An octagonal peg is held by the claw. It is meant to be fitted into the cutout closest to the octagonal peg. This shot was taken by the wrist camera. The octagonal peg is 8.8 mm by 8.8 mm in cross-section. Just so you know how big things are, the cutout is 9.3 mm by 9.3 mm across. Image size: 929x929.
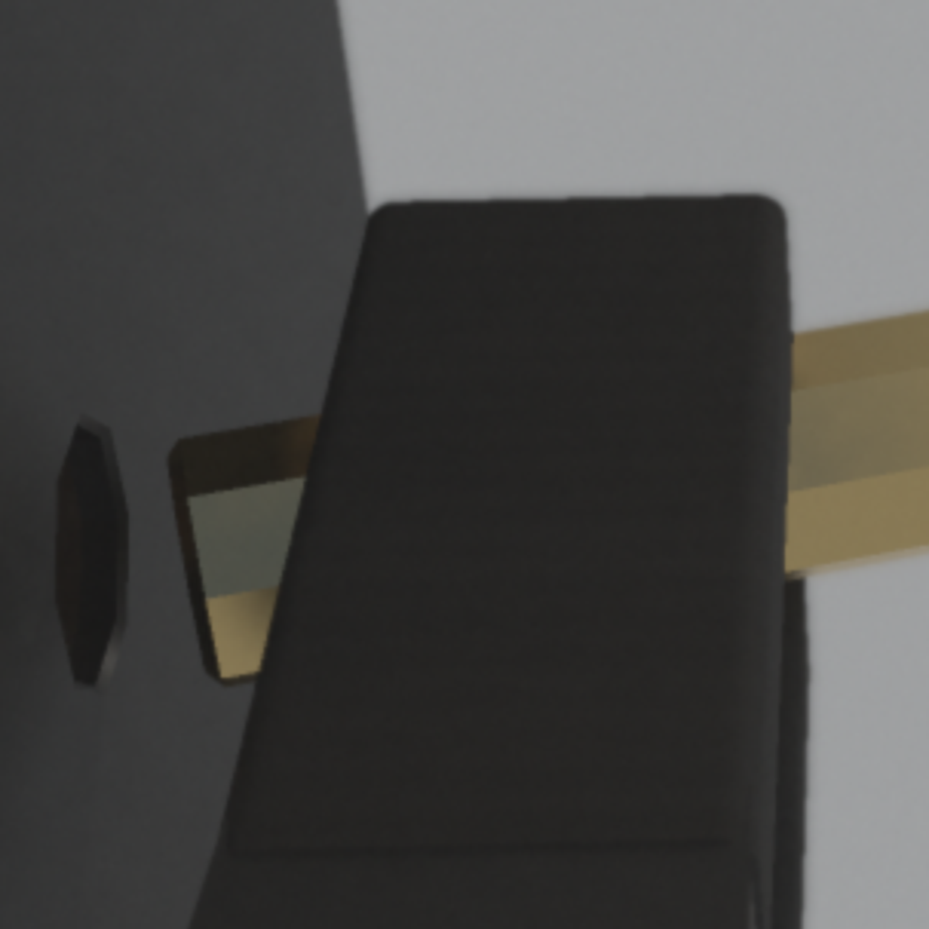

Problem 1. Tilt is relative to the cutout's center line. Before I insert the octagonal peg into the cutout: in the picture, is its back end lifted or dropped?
Lifted
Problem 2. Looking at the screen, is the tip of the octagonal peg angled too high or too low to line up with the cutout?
Too low
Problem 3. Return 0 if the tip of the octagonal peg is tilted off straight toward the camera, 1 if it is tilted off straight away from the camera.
0
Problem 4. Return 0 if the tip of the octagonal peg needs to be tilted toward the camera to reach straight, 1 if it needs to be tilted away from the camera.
1
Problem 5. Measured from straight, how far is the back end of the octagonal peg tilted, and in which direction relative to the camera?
12°, away from the camera
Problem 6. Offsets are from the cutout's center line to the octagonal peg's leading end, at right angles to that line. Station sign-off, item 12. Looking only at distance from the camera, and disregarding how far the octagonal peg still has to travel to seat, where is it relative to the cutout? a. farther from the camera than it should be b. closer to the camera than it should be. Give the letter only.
b
